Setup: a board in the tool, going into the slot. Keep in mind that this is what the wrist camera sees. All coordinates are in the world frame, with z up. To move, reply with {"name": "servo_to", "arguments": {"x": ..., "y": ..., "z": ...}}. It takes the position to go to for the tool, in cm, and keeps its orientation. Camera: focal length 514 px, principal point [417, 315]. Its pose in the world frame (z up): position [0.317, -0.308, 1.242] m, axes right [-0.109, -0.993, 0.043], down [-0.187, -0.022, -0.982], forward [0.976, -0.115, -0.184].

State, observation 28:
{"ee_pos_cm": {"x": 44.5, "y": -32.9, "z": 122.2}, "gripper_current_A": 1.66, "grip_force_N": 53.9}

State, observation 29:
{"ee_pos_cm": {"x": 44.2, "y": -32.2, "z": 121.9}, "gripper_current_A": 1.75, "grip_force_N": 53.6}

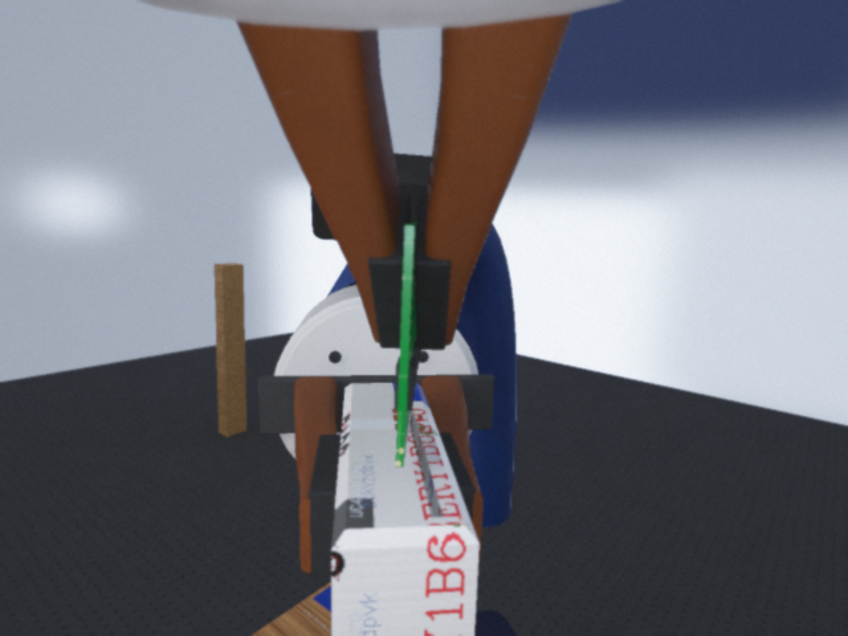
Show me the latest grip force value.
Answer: 53.6 N
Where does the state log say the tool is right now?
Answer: {"x": 44.2, "y": -32.2, "z": 121.9}
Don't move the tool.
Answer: {"name": "servo_to", "arguments": {"x": 44.2, "y": -32.2, "z": 121.9}}
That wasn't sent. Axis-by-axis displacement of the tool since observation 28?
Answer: {"x": -0.3, "y": 0.7, "z": -0.3}
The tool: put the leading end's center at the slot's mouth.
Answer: {"name": "servo_to", "arguments": {"x": 43.1, "y": -32.3, "z": 121.5}}
